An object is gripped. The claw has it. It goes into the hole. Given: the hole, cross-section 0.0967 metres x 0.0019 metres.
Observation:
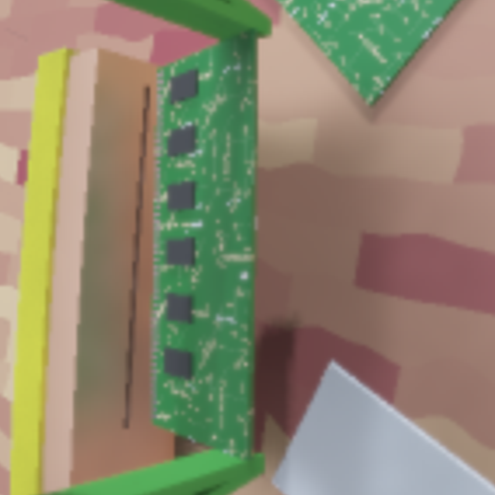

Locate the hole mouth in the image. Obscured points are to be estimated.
(136, 254)
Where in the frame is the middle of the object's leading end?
(155, 245)
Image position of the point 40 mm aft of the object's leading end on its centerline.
(230, 243)
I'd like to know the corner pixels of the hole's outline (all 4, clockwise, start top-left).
(145, 91), (150, 93), (129, 420), (124, 421)
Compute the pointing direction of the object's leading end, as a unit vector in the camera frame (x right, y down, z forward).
[-0.50, 0.00, 0.86]
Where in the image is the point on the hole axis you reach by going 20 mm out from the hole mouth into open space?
(185, 254)
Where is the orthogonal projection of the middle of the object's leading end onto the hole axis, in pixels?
(157, 254)
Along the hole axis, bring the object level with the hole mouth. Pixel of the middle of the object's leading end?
(134, 246)
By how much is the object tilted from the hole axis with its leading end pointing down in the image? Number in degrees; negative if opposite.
0
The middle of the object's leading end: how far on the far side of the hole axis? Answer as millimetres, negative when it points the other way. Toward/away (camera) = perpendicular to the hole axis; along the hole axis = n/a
-0.5
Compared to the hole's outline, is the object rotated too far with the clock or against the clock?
against
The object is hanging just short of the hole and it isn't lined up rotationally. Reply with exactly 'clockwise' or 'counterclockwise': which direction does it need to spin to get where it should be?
clockwise
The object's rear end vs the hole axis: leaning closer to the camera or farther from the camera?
Closer
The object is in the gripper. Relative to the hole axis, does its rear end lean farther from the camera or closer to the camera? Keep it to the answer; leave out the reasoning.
Closer
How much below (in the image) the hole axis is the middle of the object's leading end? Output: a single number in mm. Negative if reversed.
-2.4
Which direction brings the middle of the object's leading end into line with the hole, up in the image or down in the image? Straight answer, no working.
Down
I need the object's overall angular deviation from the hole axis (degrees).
15 degrees
